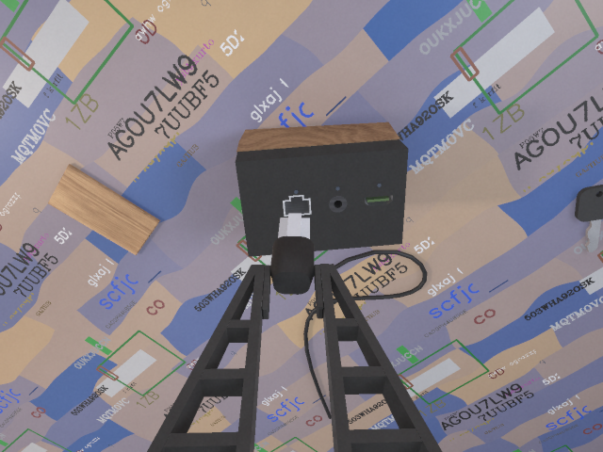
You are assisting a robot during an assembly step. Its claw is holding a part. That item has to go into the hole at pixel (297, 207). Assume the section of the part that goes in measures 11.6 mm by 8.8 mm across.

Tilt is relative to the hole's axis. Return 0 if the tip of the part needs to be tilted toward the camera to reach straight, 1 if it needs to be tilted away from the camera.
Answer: 1
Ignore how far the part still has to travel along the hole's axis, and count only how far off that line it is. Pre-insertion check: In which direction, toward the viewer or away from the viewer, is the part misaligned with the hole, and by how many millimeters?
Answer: Toward the viewer, 13.8 mm
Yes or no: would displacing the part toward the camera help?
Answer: No
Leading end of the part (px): [295, 224]
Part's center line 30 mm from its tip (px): [291, 277]
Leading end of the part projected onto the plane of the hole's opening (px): [290, 182]
